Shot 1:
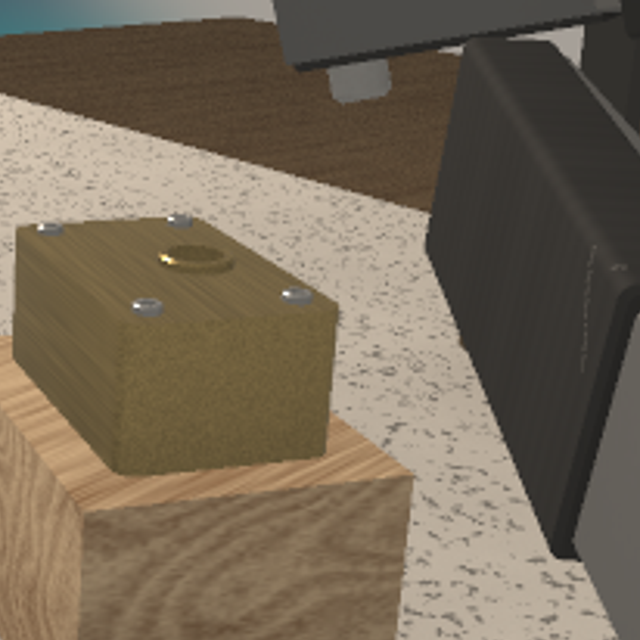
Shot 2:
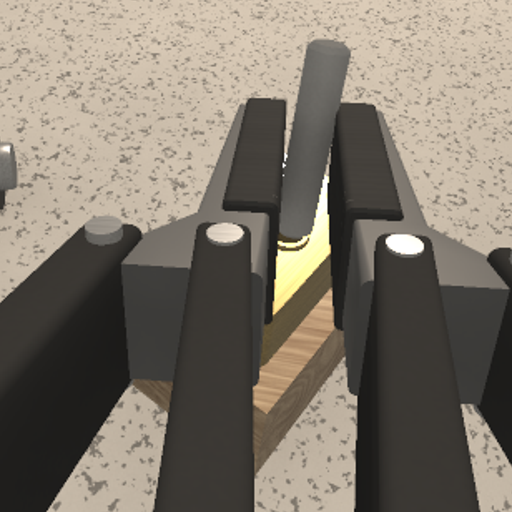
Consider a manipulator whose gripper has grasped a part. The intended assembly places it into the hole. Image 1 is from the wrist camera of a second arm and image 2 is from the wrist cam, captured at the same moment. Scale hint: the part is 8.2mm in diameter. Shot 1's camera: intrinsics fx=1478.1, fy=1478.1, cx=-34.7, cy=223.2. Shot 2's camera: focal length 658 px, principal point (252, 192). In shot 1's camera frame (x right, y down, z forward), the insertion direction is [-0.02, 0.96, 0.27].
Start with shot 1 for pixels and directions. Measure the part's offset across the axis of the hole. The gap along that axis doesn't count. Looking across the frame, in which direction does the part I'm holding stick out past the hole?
To the right.
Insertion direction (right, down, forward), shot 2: [-0.09, 0.71, 0.69]
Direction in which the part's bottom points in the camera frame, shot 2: [-0.15, 0.89, 0.44]
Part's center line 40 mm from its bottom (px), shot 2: (330, 43)
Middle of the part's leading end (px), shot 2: (292, 231)
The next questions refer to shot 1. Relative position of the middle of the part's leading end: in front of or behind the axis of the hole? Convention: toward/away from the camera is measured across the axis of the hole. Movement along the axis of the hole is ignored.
In front
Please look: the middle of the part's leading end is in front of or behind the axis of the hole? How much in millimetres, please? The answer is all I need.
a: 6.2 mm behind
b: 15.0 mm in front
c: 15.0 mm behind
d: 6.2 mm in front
b
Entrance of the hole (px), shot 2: (287, 230)
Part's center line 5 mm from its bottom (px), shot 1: (357, 65)
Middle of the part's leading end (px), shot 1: (363, 99)
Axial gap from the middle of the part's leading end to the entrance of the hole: 29.1 mm
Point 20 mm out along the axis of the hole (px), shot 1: (204, 131)
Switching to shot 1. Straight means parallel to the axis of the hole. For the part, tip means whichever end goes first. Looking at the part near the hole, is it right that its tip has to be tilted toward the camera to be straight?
No
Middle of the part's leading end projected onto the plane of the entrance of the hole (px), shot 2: (276, 312)
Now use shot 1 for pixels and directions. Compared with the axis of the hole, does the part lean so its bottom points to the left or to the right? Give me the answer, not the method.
Right
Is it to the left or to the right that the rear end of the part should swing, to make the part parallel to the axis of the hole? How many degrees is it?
Right, 14.5°
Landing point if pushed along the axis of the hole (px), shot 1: (345, 294)
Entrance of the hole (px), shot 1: (196, 253)
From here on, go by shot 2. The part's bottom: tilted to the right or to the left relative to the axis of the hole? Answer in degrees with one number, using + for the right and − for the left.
-0.3
